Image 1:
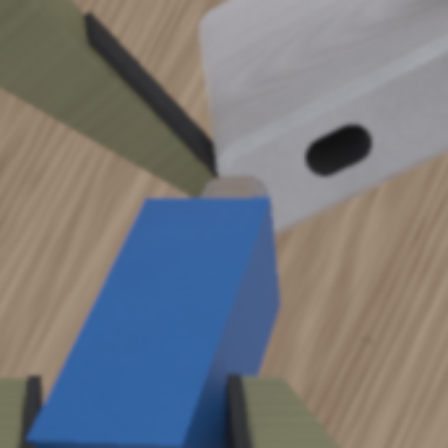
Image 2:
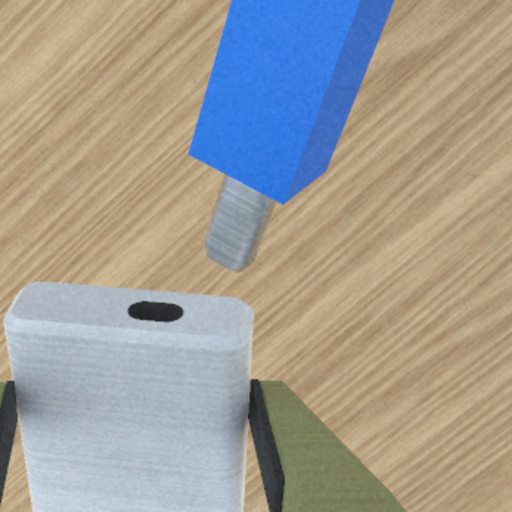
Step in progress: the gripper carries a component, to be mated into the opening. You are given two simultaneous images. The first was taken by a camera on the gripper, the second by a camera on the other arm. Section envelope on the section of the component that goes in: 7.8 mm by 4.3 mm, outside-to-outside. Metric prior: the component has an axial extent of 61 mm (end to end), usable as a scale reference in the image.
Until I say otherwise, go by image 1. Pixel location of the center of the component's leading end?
[239, 188]
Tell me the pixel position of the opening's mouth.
[338, 150]
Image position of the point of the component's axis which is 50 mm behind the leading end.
[141, 433]
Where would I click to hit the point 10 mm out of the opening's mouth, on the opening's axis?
[348, 179]
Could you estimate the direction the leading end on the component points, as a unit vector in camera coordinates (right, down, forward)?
[0.21, -0.58, 0.79]
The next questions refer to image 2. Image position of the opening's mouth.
[155, 311]
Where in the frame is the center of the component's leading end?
[225, 260]
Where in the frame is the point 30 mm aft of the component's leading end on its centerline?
[296, 52]
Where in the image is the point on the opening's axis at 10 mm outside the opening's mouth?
[153, 255]
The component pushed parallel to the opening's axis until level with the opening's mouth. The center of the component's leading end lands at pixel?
[223, 343]
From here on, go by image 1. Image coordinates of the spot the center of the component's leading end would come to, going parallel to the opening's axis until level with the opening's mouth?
[232, 146]
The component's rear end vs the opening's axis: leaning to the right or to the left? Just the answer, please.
left
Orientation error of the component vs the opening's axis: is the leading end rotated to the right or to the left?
right
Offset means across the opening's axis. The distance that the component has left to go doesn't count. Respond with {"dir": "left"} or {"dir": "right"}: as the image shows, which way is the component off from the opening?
{"dir": "left"}
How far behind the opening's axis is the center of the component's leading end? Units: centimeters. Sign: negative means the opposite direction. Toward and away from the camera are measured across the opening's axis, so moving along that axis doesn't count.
-0.42
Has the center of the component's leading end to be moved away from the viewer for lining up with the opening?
yes
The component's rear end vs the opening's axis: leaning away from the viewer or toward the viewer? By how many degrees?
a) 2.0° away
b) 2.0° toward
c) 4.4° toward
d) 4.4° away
a
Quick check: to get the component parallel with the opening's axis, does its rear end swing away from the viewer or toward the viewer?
toward
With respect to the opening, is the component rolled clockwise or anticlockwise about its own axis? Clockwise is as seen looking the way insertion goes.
clockwise
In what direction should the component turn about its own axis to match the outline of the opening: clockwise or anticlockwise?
anticlockwise
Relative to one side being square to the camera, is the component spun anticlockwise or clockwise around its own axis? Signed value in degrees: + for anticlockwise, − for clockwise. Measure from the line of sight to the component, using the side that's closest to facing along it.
+24.8
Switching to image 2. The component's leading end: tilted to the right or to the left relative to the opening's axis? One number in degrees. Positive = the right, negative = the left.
-14.7
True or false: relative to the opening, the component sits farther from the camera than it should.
False
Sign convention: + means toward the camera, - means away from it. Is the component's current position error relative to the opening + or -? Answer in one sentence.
The error is +.
